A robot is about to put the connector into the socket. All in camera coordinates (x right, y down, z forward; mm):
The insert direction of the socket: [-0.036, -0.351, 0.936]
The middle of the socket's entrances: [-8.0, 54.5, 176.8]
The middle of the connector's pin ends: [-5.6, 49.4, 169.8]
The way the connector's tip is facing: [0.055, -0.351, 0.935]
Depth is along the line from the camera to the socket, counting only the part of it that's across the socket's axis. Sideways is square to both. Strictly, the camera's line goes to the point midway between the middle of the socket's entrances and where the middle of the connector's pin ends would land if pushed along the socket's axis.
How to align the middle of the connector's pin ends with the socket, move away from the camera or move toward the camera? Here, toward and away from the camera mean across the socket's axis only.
Away

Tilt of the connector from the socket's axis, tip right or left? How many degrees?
Right, 5 degrees

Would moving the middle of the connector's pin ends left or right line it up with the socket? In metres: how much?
Left, 0.0022 m
